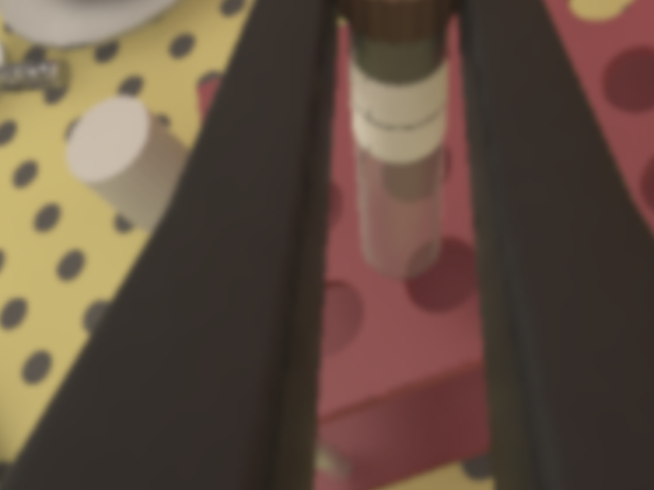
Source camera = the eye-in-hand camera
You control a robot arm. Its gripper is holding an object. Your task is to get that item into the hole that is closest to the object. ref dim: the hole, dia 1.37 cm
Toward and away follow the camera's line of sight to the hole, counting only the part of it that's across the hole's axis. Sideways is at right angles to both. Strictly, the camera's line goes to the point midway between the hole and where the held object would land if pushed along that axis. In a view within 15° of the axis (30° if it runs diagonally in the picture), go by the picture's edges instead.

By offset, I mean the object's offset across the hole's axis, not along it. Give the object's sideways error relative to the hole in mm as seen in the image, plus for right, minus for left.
-1.8 mm
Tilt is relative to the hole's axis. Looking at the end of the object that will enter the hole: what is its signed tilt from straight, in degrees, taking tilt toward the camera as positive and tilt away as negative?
-13°
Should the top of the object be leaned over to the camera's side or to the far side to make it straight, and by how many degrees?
To the far side, 13 degrees.
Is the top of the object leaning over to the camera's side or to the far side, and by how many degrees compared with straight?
To the camera's side, 13 degrees.
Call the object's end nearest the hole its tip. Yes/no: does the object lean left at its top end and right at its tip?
no
